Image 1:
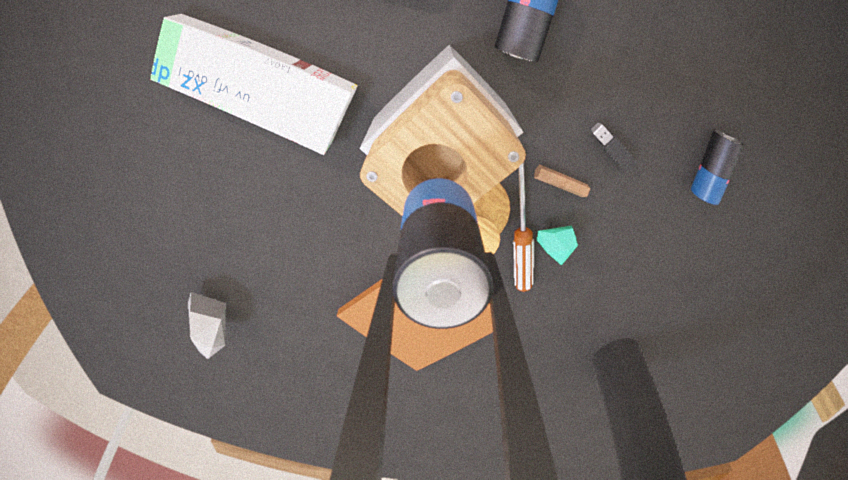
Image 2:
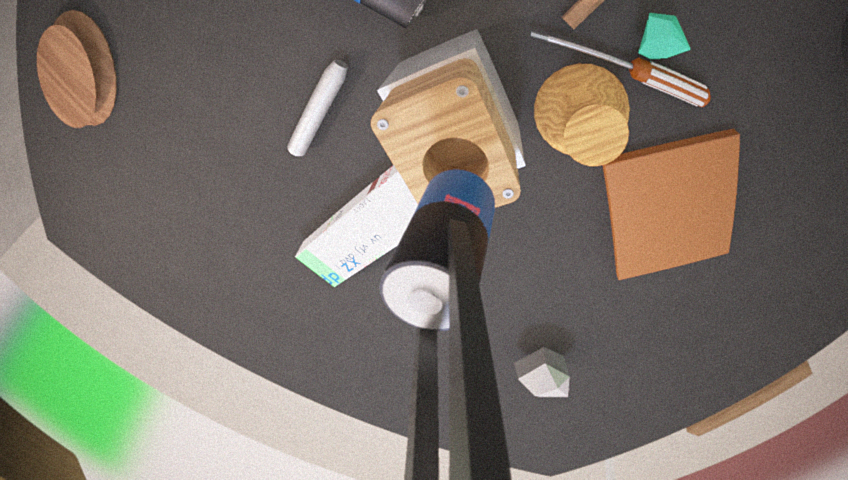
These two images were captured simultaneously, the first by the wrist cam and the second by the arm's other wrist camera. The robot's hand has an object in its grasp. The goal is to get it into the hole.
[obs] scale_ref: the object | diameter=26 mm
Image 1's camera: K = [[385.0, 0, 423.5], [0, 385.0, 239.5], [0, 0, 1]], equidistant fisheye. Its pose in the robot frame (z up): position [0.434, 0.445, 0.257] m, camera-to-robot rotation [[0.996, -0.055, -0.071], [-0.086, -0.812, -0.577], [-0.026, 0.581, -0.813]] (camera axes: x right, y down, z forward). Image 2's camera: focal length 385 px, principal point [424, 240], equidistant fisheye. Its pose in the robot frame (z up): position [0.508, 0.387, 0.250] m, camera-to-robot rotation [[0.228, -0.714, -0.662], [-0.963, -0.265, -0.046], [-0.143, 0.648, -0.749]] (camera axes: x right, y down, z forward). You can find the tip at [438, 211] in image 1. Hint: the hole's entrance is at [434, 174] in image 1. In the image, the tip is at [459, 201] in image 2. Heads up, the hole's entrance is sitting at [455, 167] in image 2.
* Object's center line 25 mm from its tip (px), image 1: [440, 244]
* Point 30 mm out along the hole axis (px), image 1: [434, 211]
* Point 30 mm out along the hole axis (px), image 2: [449, 210]
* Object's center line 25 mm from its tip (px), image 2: [445, 242]
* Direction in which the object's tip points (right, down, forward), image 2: [0.25, -0.59, 0.76]
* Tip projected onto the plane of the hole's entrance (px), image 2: [463, 167]
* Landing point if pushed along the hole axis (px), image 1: [438, 181]

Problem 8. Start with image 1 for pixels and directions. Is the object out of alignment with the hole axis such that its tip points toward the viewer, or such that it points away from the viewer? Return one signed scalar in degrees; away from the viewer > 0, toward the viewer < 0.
7

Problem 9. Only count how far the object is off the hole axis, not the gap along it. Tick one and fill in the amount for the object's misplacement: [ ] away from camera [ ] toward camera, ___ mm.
Away from camera, 3.0 mm
